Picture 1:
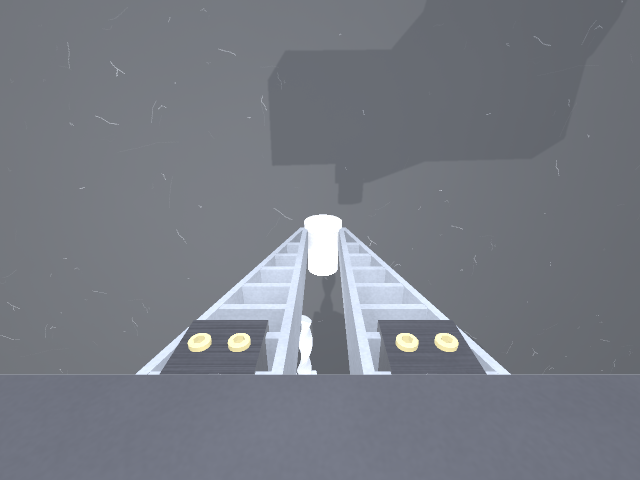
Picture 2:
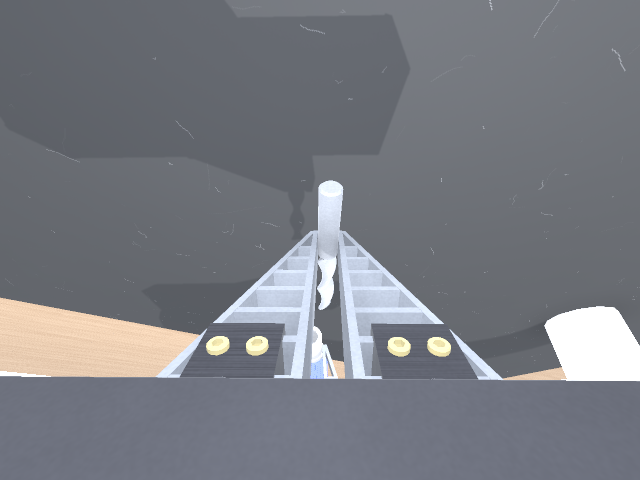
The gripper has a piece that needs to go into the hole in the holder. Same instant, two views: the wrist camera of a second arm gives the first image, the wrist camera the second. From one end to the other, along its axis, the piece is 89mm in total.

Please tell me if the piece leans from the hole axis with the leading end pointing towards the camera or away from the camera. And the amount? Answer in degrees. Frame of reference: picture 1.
0 degrees
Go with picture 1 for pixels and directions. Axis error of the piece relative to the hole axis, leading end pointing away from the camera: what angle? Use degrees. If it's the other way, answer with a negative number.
0
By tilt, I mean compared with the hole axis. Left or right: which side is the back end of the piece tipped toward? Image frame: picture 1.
Left
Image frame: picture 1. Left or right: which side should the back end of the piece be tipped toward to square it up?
Right
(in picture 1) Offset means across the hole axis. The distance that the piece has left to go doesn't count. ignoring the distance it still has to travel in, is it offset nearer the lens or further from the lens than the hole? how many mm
further from the lens, 3.6 mm
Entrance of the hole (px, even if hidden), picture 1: (322, 268)
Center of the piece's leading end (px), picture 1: (305, 318)
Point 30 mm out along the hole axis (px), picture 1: (322, 314)
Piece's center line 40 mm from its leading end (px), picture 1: (304, 368)
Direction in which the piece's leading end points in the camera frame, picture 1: [0.04, -0.90, -0.44]
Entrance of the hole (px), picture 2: (310, 335)
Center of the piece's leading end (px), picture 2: (324, 304)
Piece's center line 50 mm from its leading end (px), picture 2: (327, 251)
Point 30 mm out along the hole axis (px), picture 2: (308, 314)
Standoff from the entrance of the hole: 35.6 mm
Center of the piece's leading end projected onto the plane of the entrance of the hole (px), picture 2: (325, 330)
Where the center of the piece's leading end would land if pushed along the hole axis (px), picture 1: (303, 265)
